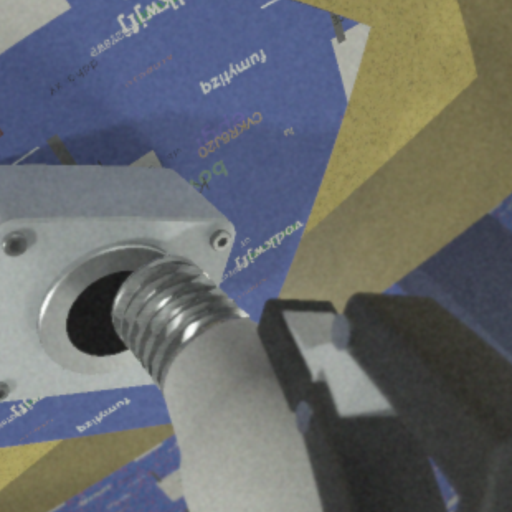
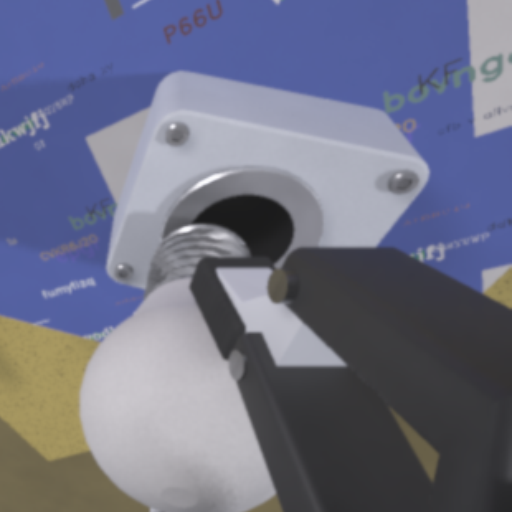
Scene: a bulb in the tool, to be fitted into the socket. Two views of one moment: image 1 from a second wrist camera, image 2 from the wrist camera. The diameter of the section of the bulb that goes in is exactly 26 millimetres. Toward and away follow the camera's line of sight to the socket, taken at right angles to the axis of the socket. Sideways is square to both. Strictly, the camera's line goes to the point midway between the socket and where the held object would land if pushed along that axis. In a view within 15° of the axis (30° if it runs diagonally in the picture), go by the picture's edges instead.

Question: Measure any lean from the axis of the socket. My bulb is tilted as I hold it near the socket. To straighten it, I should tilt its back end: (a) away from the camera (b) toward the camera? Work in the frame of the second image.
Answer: a
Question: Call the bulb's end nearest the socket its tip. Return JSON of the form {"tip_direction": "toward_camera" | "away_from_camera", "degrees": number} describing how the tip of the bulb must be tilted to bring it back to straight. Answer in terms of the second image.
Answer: {"tip_direction": "toward_camera", "degrees": 2}
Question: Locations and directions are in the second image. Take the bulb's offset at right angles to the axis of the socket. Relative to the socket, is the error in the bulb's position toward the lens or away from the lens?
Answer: Away from the lens
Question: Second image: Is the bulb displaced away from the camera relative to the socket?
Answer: Yes
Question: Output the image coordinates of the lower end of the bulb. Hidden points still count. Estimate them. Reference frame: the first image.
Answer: [156, 298]
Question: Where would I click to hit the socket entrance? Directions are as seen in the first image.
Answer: [116, 315]
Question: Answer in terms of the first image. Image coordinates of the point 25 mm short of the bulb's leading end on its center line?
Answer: [213, 364]
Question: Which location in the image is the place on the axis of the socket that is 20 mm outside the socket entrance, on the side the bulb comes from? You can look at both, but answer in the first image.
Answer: [149, 368]
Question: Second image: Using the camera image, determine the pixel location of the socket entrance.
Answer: [237, 238]
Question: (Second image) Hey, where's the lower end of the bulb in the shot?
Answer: [199, 263]
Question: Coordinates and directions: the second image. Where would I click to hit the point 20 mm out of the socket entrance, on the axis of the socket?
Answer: [245, 283]
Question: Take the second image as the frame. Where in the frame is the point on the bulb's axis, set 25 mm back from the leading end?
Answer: [194, 319]
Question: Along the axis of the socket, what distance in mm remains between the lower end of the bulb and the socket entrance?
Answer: 4 mm
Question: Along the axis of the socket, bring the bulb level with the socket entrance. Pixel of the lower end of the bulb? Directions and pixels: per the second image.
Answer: [199, 254]
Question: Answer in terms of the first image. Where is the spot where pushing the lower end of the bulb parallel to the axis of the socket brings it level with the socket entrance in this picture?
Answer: [149, 288]
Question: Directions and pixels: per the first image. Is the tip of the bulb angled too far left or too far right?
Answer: Too far left
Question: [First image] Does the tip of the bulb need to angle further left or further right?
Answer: Further right
